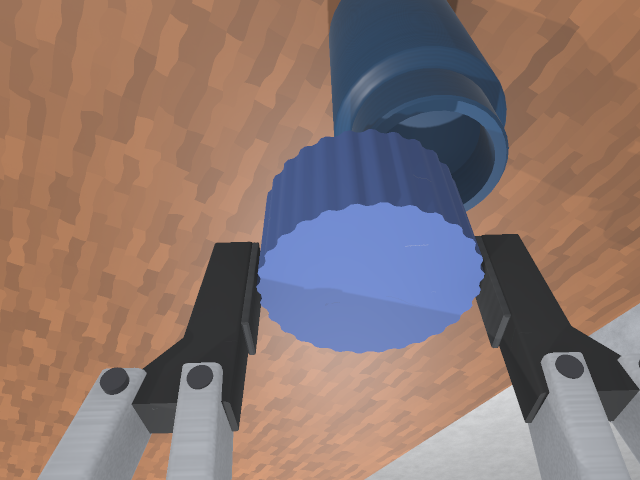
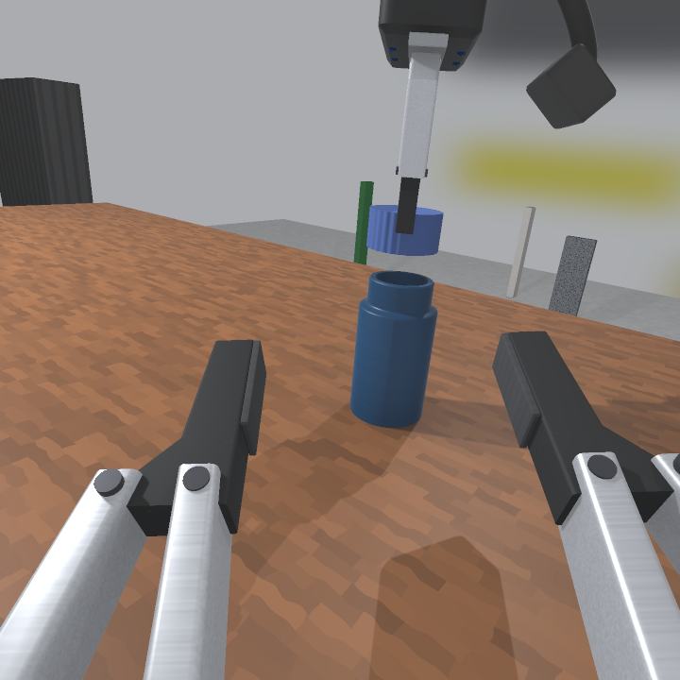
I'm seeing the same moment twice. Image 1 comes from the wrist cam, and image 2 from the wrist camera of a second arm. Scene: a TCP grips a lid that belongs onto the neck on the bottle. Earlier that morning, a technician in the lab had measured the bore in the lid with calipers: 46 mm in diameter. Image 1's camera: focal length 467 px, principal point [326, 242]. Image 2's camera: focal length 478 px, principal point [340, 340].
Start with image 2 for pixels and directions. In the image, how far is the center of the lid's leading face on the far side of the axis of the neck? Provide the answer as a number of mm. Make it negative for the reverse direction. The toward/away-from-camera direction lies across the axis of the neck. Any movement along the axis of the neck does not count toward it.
21
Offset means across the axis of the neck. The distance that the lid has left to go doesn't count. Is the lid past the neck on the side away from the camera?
Yes
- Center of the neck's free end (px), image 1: [430, 168]
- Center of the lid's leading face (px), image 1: [361, 213]
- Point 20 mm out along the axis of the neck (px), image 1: [444, 212]
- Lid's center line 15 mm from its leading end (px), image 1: [365, 252]
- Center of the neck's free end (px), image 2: [401, 278]
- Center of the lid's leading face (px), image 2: [401, 248]
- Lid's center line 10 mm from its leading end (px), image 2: [403, 234]
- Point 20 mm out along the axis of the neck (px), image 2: [405, 249]
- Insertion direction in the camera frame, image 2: [-0.07, 0.93, 0.37]
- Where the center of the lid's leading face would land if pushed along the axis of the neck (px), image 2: [399, 271]
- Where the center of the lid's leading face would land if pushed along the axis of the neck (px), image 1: [357, 177]
